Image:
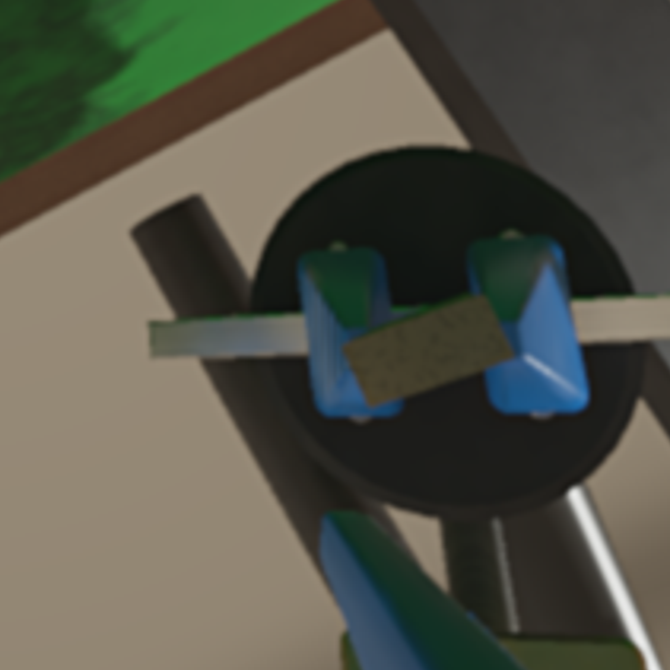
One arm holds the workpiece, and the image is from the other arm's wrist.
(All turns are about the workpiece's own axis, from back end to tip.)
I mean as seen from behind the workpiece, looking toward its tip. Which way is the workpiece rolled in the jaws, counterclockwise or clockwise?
Clockwise
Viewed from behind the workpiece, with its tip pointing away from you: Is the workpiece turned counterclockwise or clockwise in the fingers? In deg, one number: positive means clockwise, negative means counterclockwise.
17
